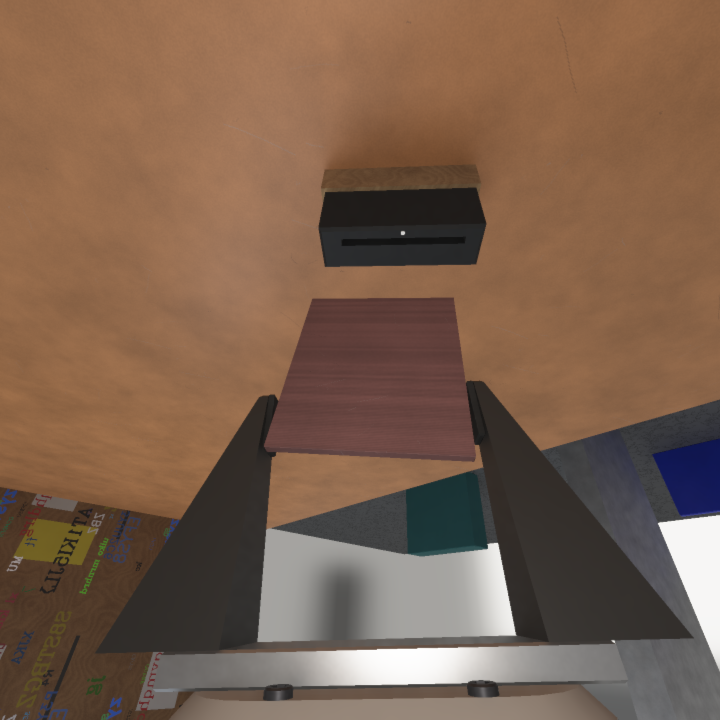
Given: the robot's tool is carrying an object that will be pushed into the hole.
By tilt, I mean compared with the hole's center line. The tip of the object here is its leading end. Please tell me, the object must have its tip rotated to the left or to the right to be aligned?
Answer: To the left.
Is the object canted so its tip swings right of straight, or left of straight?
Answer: Right
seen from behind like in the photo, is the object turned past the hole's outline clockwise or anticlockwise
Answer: anticlockwise
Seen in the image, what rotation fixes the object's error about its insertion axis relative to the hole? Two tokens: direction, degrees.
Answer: clockwise 2
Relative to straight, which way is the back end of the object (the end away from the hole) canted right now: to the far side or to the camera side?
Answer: Camera side
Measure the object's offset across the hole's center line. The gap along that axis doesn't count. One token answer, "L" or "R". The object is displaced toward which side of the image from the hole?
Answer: L
